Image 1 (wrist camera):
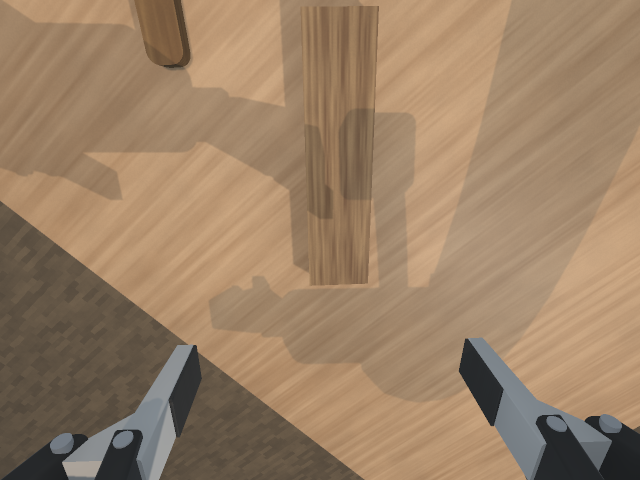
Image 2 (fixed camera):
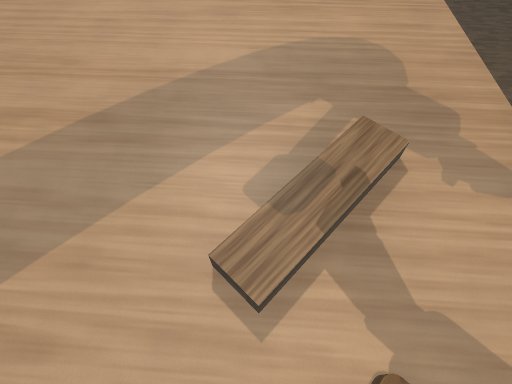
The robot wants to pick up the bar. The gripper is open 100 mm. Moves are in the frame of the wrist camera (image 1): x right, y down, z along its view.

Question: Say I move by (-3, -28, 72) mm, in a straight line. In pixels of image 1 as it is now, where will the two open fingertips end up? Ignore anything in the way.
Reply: (237, 269) and (405, 266)

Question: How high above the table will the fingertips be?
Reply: 24 mm

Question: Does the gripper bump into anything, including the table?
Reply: No.
